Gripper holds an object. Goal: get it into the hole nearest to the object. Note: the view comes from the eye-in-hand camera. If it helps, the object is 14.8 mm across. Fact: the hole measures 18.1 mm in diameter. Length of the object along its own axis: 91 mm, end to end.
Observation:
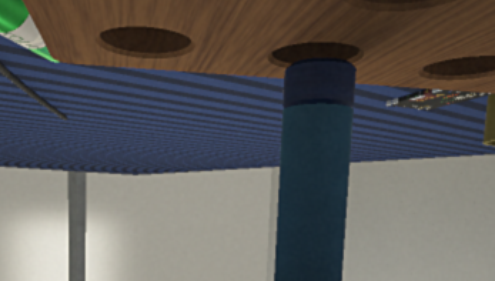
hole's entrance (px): (314, 57)
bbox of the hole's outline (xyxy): [271, 43, 359, 68]
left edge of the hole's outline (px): (271, 58)
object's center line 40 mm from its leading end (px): (309, 253)
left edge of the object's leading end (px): (289, 67)
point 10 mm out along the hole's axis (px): (311, 105)
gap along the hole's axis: 1.7 mm
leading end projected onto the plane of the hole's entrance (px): (320, 57)
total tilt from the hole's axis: 0°
